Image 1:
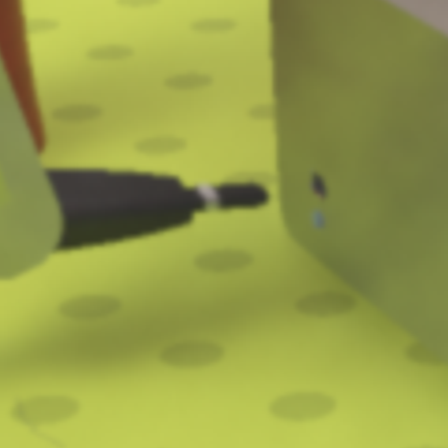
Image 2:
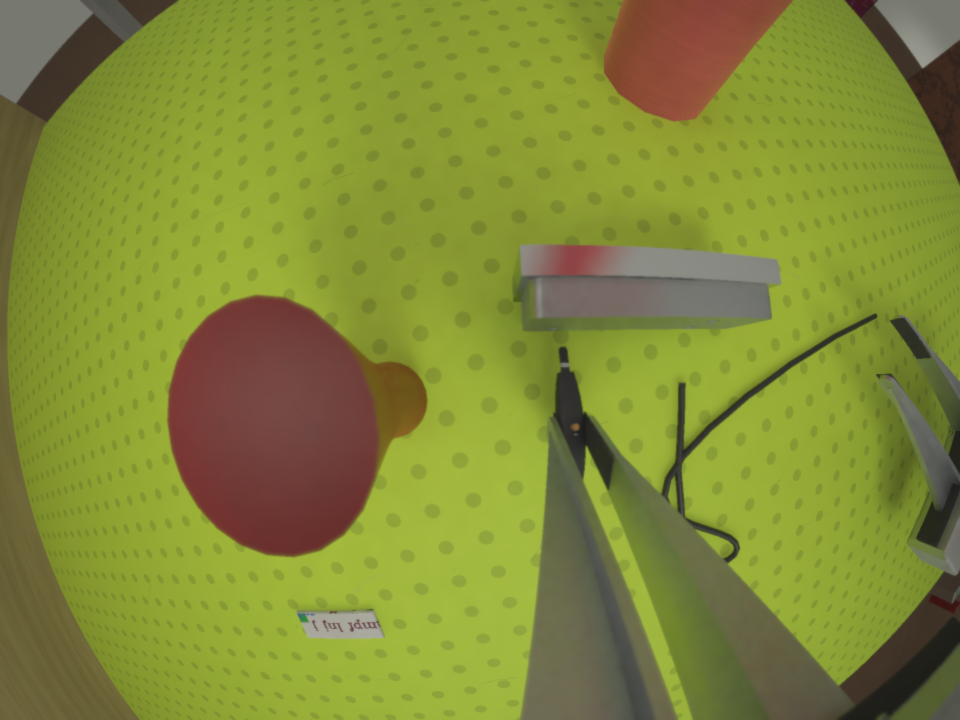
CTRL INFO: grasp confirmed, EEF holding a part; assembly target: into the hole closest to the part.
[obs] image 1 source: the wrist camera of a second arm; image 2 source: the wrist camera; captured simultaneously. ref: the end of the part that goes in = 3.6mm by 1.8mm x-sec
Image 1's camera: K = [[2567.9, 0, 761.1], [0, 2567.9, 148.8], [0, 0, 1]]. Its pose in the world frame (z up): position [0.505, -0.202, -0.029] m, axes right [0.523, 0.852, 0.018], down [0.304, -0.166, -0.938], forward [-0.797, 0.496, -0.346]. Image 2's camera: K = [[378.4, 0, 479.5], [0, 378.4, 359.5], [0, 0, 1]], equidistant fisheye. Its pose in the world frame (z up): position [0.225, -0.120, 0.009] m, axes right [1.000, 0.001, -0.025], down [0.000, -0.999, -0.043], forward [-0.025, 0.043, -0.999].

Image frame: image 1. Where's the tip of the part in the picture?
[265, 194]
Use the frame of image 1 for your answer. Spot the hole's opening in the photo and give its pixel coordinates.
[318, 185]
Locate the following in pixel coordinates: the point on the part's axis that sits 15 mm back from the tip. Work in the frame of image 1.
[136, 203]
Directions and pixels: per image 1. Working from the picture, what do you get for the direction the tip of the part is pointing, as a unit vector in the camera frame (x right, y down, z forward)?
[0.80, -0.06, 0.60]
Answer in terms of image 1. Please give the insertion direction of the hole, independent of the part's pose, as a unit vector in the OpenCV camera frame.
[0.84, -0.18, 0.52]
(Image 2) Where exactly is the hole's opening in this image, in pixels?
[554, 328]
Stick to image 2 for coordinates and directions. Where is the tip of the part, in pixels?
[562, 347]
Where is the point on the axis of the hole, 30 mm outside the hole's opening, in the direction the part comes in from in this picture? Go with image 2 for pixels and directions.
[556, 406]
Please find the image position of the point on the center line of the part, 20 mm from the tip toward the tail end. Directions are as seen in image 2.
[568, 399]
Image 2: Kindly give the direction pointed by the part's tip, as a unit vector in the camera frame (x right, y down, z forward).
[-0.07, -0.98, 0.18]
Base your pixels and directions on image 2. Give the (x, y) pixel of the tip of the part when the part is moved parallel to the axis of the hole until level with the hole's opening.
[561, 327]
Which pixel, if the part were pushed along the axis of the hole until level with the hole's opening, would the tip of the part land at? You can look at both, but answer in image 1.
[327, 181]
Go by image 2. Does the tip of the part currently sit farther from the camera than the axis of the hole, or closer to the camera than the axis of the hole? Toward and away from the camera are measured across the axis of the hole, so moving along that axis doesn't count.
Closer
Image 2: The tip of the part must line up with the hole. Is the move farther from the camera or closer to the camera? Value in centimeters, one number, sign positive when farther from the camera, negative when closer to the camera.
0.08
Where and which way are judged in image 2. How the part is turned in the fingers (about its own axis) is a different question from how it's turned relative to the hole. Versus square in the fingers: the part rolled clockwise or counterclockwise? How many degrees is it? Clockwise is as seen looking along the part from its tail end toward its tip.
Can't tell exactly from this view: somewhere between 19.0° clockwise and 10.0° counterclockwise. I'd look again from closer, or from another side.
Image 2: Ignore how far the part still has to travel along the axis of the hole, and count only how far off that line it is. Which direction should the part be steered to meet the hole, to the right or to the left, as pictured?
It should be steered to the left.
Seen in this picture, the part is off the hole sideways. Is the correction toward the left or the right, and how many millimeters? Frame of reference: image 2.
Toward the left, 2.9 mm
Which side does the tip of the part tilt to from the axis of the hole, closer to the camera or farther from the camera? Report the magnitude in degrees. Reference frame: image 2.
7.4° farther
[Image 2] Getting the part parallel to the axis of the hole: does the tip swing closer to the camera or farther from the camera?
Closer
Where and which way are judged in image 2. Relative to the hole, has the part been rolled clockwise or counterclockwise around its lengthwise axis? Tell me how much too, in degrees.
Unclear from this view: somewhere between 22.0° clockwise and 7.0° counterclockwise. I'd look again from closer, or from another side.
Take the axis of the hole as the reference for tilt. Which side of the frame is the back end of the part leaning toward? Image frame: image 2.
Right
